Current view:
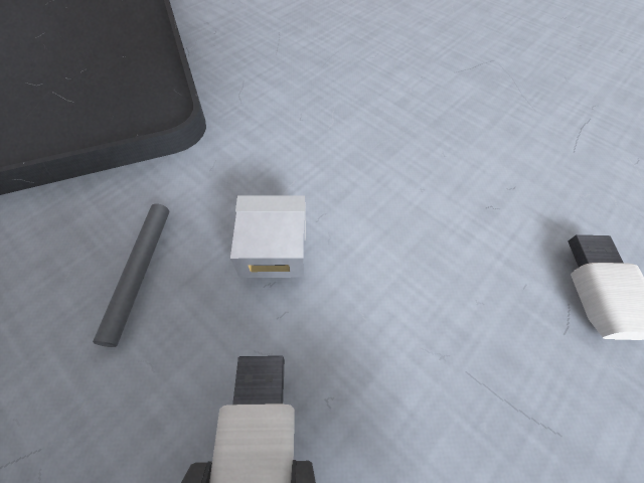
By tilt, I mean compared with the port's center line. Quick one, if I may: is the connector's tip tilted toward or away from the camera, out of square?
Away

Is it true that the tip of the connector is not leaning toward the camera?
Yes

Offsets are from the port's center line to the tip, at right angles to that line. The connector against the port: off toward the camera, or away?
away

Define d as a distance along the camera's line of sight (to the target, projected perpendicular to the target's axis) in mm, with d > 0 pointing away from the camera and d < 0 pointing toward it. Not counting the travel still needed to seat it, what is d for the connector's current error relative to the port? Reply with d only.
2.3
